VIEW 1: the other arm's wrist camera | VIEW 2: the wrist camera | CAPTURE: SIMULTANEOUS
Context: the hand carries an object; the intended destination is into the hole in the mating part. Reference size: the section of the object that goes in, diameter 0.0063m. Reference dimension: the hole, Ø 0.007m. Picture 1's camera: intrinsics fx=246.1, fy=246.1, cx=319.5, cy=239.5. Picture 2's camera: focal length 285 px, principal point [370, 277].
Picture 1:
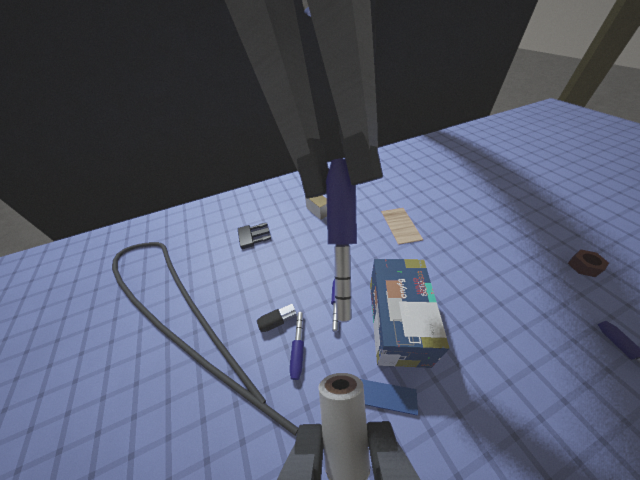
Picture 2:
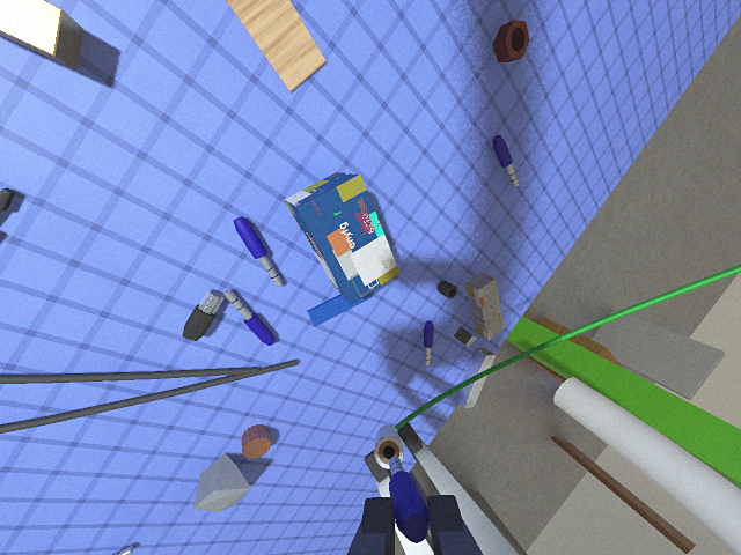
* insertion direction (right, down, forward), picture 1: [0.08, 1.00, 0.00]
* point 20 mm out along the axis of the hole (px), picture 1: [336, 333]
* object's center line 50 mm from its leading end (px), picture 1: [341, 191]
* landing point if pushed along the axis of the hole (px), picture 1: [349, 384]
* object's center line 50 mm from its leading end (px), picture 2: [410, 510]
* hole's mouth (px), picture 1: [340, 384]
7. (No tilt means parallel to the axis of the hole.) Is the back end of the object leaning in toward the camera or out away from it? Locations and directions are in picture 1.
toward
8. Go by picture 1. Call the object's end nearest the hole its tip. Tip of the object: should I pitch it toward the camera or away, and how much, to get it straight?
Toward, 1.9°
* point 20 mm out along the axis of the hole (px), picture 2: [389, 463]
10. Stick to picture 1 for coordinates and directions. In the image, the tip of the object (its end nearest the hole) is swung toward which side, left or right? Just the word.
left
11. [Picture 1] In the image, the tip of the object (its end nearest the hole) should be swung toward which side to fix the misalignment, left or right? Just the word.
right
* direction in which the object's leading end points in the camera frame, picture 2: [-0.02, 0.30, 0.95]
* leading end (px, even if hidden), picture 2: [395, 463]
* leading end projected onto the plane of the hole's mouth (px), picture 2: [393, 449]
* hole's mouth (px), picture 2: [388, 452]
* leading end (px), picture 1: [343, 320]
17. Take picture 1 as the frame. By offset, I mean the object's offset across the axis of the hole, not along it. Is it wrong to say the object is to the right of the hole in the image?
No
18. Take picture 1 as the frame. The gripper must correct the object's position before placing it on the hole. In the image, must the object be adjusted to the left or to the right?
To the left
